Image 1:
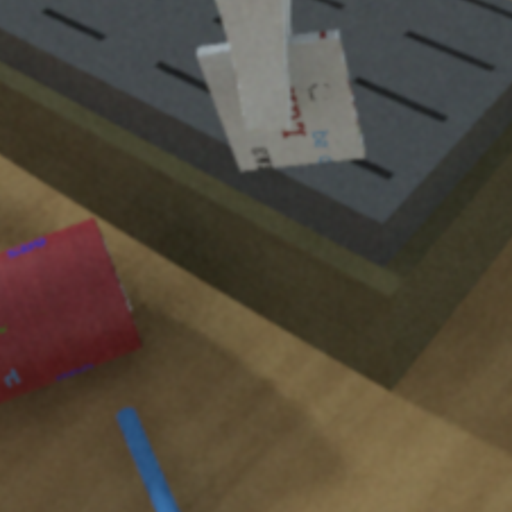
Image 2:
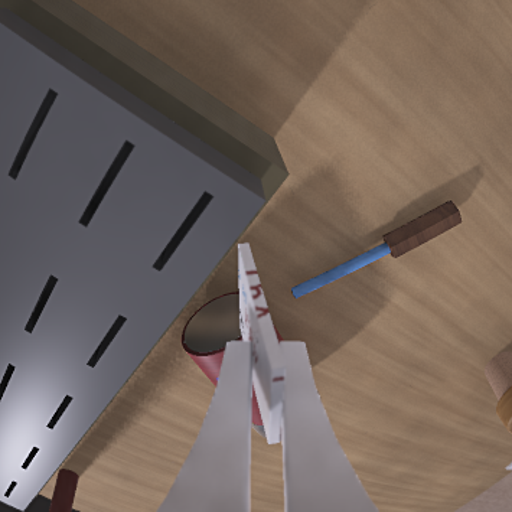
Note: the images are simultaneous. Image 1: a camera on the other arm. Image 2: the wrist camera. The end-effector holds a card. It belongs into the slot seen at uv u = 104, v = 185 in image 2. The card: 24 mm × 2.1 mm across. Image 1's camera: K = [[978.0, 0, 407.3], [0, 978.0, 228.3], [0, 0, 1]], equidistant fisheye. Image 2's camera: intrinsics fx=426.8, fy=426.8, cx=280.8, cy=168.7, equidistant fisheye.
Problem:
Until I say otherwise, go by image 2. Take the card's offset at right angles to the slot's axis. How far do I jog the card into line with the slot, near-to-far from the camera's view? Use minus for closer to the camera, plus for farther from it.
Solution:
-10.0 mm
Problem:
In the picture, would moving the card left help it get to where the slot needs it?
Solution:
Yes
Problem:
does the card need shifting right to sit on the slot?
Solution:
no
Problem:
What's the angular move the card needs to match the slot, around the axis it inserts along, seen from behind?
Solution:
35.8 degrees clockwise
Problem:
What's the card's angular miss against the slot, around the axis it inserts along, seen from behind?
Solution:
35.8 degrees counterclockwise
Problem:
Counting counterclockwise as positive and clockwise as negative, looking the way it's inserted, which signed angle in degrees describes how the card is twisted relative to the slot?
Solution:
35.8°
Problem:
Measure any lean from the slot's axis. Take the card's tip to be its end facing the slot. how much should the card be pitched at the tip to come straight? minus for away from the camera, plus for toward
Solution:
-4.8°
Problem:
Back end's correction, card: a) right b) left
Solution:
b
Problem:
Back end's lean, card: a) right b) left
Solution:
a
